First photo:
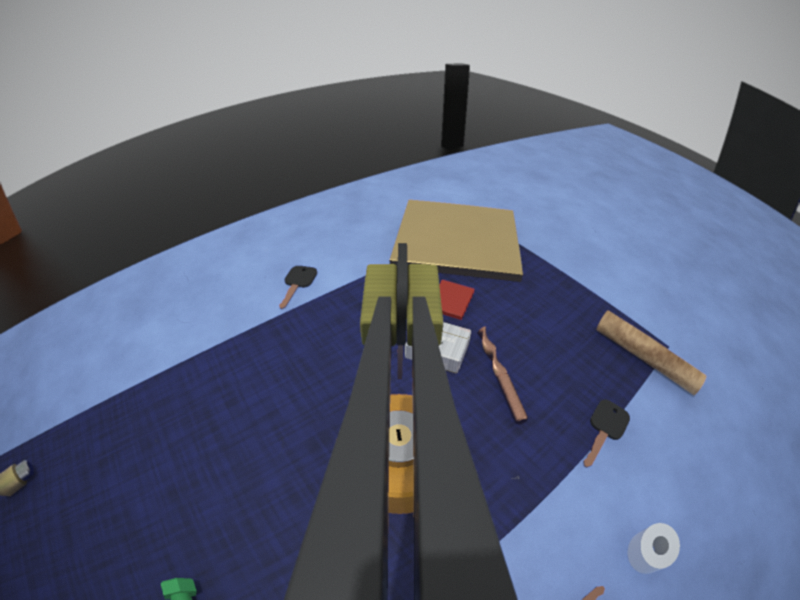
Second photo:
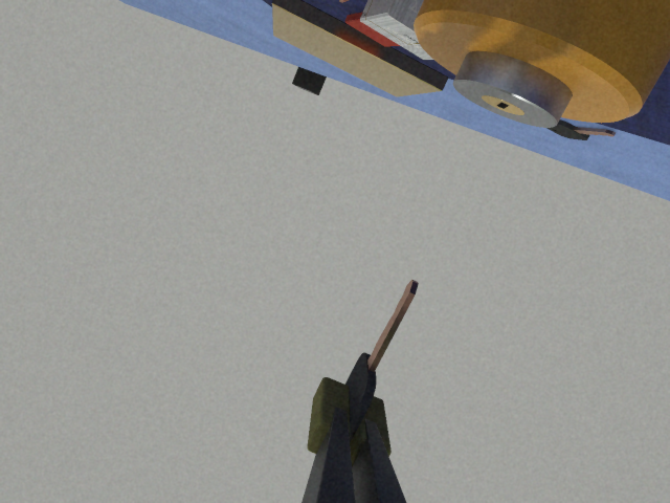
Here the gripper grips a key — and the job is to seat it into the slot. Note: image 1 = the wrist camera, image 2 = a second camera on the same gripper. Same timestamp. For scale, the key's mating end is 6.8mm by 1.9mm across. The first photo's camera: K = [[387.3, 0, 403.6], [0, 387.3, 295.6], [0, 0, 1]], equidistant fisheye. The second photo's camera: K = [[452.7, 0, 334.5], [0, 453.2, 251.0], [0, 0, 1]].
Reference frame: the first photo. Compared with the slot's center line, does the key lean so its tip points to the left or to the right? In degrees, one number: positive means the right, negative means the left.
-1
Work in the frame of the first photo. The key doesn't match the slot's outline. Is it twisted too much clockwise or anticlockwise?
clockwise
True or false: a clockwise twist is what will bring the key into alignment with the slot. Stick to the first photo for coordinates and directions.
False
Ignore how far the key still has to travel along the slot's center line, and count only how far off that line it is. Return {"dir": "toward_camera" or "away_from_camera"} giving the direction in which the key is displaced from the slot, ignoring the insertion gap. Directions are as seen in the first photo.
{"dir": "toward_camera"}
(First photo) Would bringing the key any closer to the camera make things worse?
Yes
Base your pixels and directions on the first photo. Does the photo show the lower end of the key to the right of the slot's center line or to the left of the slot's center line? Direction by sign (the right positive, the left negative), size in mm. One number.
+0.3
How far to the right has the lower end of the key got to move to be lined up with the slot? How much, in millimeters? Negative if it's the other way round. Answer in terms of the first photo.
-0.3
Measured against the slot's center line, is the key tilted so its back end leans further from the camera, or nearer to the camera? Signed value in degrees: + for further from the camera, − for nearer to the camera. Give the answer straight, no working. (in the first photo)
0
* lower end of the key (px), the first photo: (399, 377)
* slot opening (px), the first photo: (398, 435)
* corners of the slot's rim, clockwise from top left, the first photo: (395, 429), (400, 428), (402, 440), (397, 441)
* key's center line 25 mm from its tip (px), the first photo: (400, 335)
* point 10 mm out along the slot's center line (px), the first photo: (398, 425)
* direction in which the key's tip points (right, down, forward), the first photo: [-0.02, 0.74, 0.67]
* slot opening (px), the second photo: (502, 105)
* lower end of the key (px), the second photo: (415, 281)
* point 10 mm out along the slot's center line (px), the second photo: (485, 138)
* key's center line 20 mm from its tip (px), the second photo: (386, 337)
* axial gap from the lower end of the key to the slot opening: 55.9 mm
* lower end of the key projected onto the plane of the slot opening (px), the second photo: (505, 104)
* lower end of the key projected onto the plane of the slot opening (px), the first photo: (399, 439)
